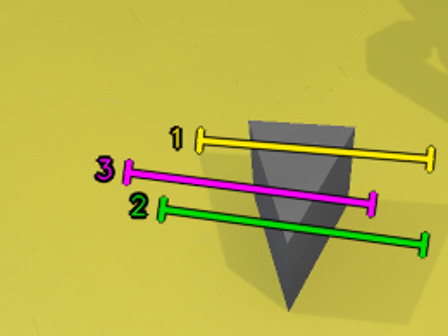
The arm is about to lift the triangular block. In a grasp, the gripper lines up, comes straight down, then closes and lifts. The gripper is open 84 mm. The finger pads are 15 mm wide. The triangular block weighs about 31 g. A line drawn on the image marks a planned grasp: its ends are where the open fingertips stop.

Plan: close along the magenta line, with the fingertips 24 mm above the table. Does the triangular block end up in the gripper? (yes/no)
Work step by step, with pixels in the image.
Open fingertips: (127, 172) and (372, 204)
Way in: clear.
The fingers overlap it by 17 mm from their tips.
Width at the pads: 31 mm
Once gripped, the pads press on it about 20° from head-on.
Weight: about 31 g
Center of mass: (297, 200), 1 mm horizontally from the middle of where it's gripped
The pads can hold that.
Answer: yes
